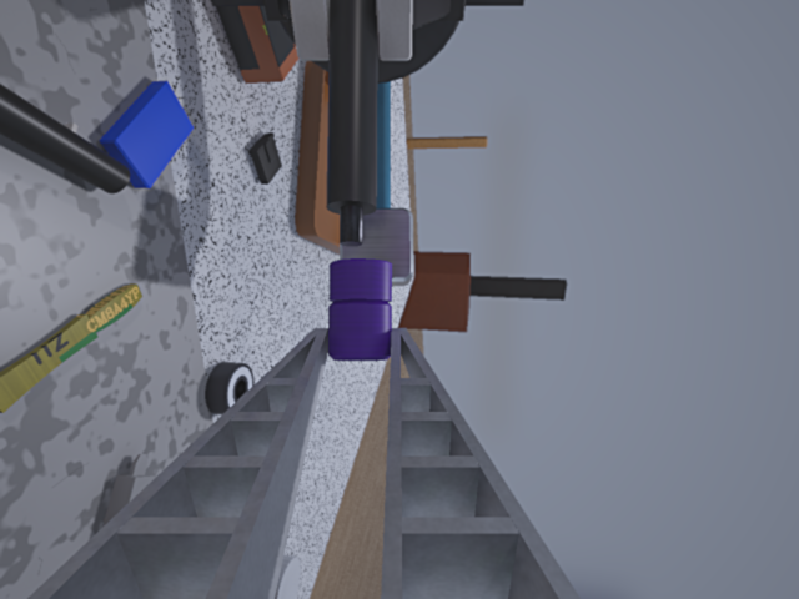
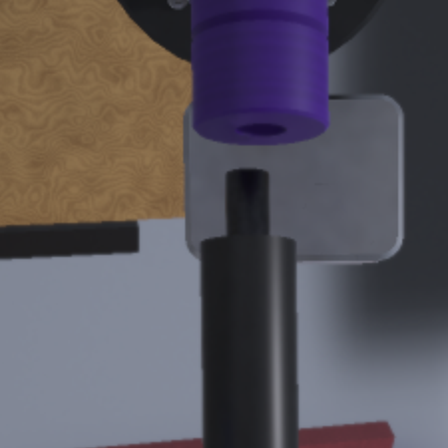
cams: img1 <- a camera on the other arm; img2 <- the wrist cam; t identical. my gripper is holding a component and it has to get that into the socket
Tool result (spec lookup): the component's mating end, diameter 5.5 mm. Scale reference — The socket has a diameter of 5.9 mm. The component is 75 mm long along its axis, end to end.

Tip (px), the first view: (351, 244)
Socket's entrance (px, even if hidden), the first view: (360, 263)
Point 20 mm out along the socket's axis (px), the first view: (361, 185)
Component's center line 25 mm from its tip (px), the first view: (352, 142)
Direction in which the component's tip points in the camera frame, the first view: [0.00, 0.99, -0.10]
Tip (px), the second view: (247, 173)
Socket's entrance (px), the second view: (260, 130)
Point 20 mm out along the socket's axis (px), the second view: (263, 304)
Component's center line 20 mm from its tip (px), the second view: (249, 335)
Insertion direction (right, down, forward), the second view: [-0.01, -1.00, -0.03]
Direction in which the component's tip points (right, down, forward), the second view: [-0.01, -1.00, 0.00]
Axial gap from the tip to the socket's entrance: 3.4 mm
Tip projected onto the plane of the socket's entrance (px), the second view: (246, 145)
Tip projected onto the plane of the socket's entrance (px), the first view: (351, 258)
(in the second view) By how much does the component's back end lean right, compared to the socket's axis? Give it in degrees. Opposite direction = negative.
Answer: 0
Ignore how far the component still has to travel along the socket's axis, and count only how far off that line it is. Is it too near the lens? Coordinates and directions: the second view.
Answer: No
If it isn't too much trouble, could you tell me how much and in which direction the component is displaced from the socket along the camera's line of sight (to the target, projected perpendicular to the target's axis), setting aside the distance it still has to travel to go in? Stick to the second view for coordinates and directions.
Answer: 7.4 mm away from the camera
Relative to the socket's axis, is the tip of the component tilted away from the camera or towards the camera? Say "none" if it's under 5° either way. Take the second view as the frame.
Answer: none
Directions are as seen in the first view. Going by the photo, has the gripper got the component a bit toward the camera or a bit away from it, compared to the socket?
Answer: A bit toward the camera, 7.2 mm.
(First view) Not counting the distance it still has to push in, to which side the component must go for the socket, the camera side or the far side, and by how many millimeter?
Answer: To the far side, 7.2 mm.
